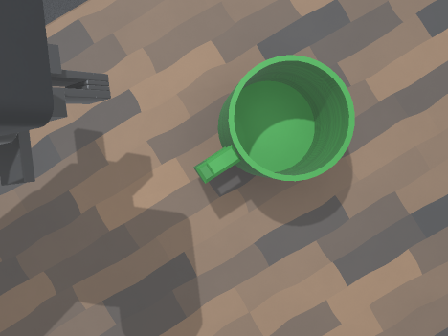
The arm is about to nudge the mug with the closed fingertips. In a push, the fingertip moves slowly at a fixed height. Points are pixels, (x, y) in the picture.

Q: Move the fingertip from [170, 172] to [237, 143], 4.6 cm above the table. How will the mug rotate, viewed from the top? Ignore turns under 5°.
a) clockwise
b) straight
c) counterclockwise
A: b
